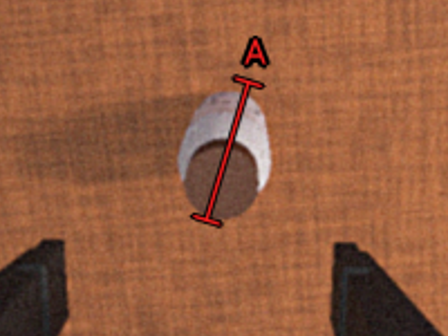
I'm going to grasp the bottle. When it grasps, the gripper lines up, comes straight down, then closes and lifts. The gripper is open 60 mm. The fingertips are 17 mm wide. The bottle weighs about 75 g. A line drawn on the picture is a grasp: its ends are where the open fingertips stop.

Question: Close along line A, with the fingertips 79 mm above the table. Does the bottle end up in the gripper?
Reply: Yes.
